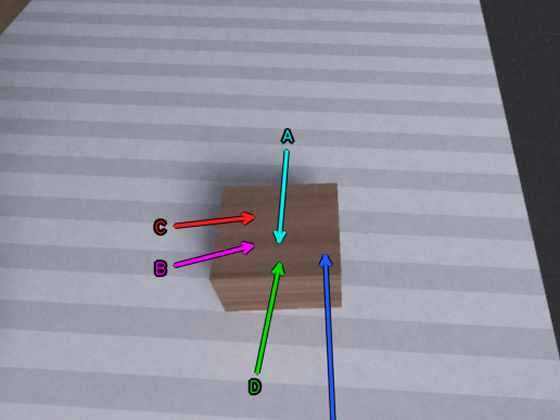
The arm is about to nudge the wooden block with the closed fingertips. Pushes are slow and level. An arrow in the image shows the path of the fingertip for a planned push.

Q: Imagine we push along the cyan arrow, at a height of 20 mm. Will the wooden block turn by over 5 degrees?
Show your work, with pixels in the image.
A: The push goes from (286, 151) to (279, 240).
In the image, it goes mostly down.
The center of mass is at (282, 246). Projected to the push's height, it's at (279, 236).
The push's line passes through the center of mass.
Pushing down, through the center of mass, slides it with almost no turn.
Answer: No
